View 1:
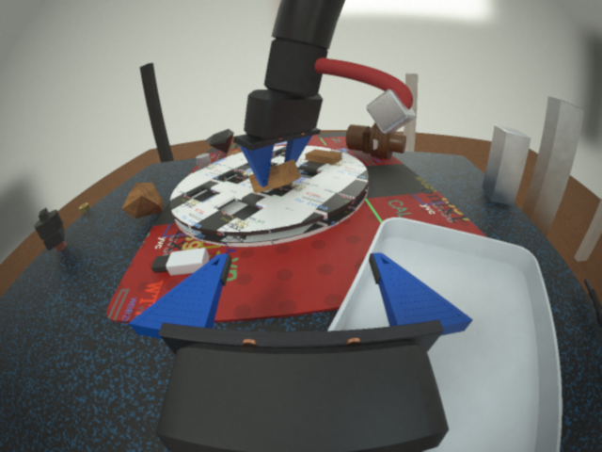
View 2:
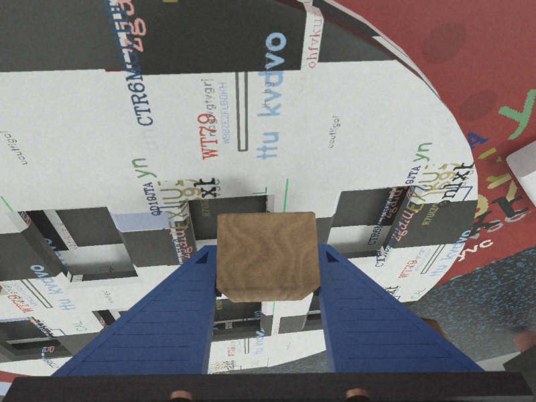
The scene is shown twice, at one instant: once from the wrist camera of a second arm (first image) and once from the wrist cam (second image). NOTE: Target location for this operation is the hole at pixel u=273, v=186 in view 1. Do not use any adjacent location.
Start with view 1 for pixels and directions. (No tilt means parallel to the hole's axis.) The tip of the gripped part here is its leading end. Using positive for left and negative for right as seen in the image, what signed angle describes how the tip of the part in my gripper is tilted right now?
-12.2°

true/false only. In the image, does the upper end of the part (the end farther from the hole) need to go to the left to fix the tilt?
false

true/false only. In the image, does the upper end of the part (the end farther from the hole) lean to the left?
true

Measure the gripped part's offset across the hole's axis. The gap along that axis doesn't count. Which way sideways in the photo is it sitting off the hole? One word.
right

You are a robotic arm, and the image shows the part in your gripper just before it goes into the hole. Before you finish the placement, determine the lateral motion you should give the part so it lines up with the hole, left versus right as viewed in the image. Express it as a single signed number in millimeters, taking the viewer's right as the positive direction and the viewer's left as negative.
-3.9 mm

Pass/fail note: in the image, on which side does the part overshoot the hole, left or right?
Right

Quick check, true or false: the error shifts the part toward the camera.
True

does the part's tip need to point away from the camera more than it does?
yes
